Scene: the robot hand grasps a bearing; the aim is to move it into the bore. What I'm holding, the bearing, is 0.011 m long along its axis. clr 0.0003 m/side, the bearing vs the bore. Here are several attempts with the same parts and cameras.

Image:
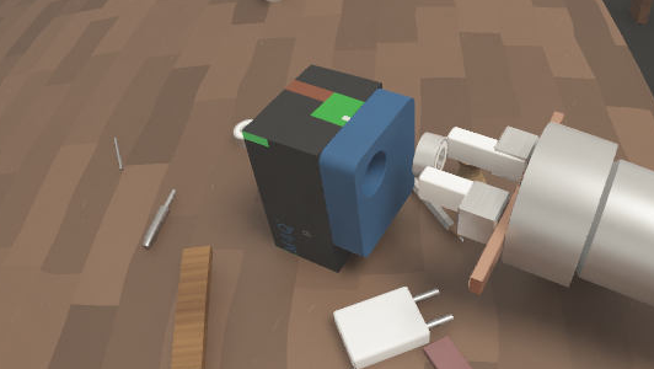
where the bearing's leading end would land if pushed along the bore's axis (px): (391, 144)
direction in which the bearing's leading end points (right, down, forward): [-0.93, -0.30, 0.22]

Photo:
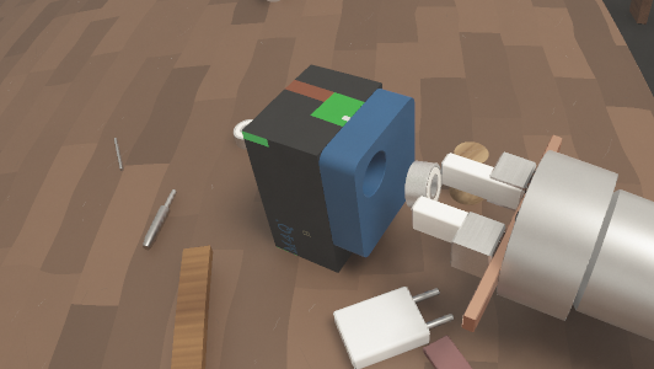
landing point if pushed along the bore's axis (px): (377, 171)
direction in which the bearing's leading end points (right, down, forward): [-0.93, -0.17, 0.33]

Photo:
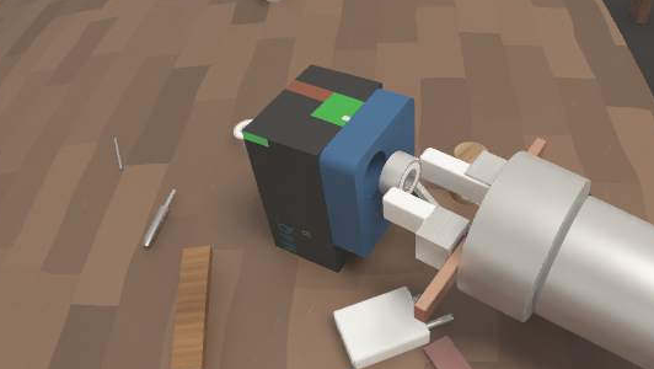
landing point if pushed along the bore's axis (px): (379, 168)
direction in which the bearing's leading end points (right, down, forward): [-0.85, -0.43, 0.32]

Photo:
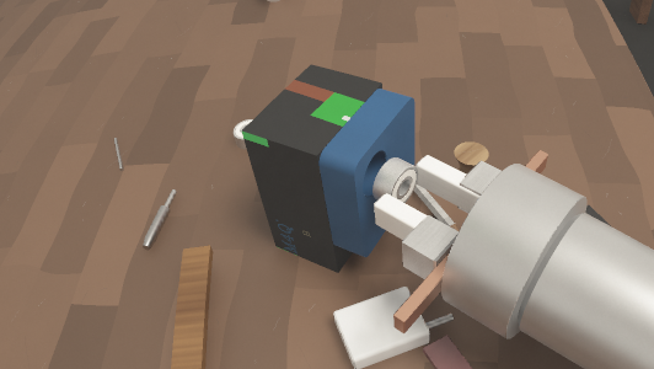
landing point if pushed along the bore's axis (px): (375, 174)
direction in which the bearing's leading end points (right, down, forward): [-0.80, -0.48, 0.36]

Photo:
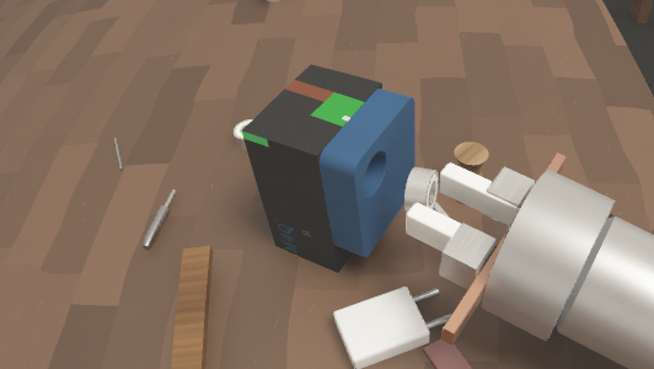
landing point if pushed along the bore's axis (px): (375, 177)
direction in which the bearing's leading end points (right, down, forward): [-0.95, -0.20, 0.24]

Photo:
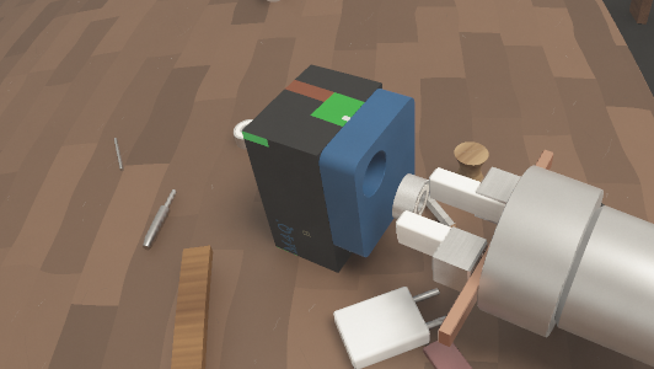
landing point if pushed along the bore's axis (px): (372, 185)
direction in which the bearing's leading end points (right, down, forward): [-0.92, -0.34, 0.20]

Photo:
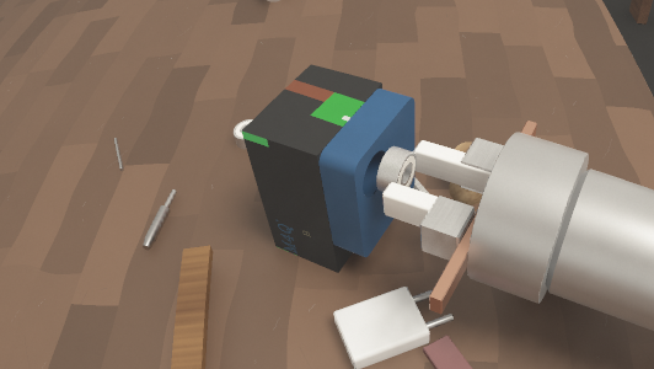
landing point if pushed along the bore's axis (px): (377, 164)
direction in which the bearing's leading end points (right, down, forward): [-0.90, -0.35, 0.27]
